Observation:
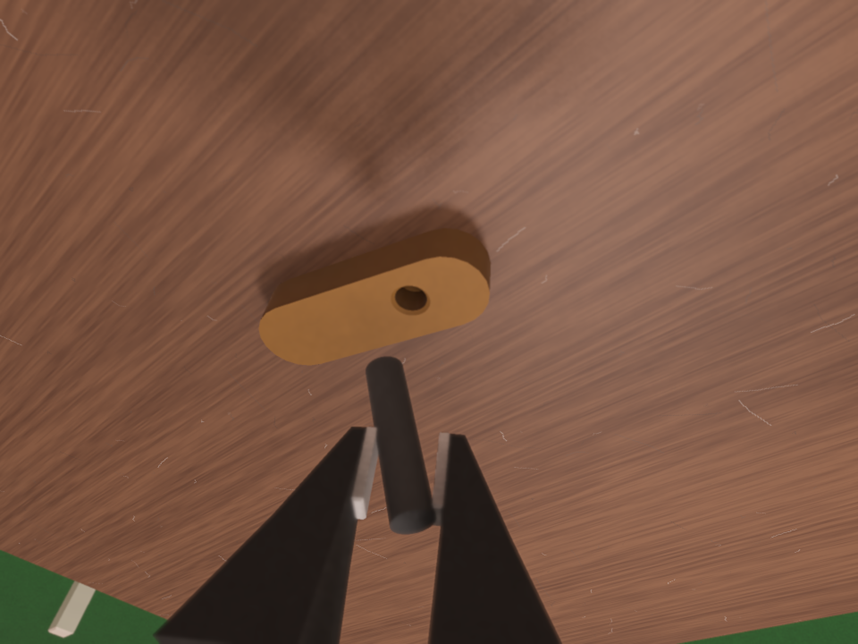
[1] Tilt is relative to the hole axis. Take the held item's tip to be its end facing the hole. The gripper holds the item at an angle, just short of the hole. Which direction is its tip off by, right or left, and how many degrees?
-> Left, 16.7 degrees

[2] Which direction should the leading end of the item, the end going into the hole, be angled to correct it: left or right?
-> right

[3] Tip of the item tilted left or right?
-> Left

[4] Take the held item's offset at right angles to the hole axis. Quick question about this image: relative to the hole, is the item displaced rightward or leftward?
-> It's displaced leftward.

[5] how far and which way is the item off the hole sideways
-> 3 mm left

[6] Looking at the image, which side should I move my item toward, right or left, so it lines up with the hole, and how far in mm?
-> Right, 3 mm

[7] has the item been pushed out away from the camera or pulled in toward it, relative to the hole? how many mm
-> pulled in toward the camera, 5 mm

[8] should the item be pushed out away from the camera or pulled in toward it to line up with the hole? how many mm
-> pushed out away from the camera, 5 mm

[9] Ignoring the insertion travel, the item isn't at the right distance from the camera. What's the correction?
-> Move it farther from the camera.
